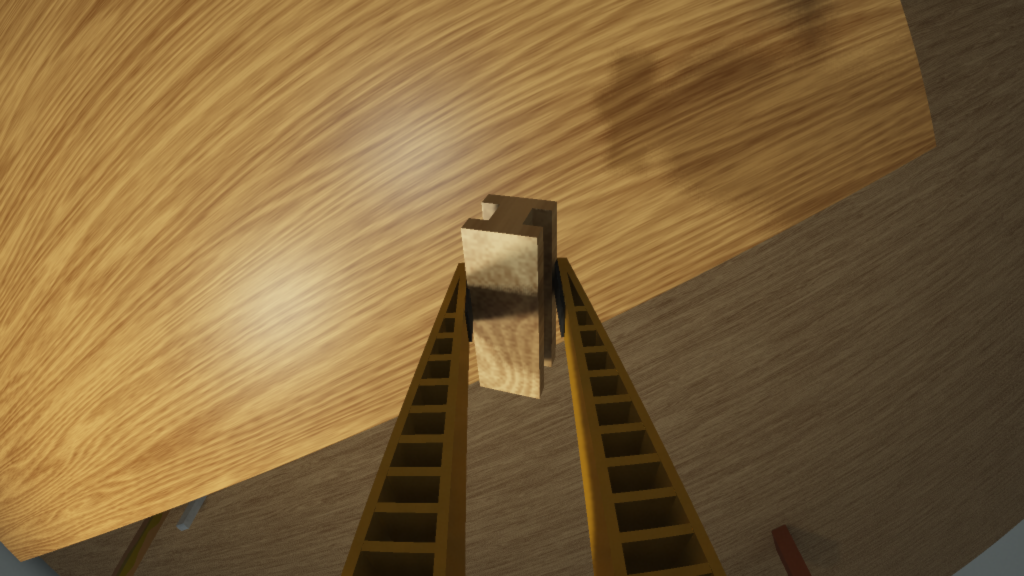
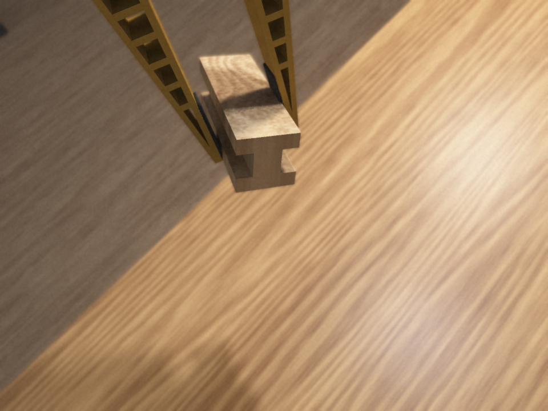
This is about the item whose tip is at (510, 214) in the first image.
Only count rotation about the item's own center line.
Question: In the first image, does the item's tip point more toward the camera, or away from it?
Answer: toward

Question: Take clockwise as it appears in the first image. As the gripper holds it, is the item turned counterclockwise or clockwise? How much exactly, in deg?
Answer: clockwise, 20°
